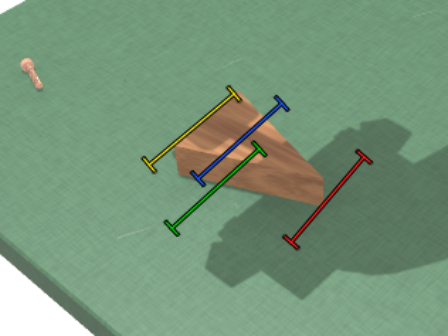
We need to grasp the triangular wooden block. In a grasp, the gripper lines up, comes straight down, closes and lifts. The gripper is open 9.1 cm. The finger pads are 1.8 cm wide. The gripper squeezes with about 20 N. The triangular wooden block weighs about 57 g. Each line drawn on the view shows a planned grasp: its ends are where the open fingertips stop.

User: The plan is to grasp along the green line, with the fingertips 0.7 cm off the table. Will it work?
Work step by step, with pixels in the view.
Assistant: Open fingertips: (171, 228) and (259, 148)
Way in: a finger hits the triangular wooden block at (249, 121).
Answer: No
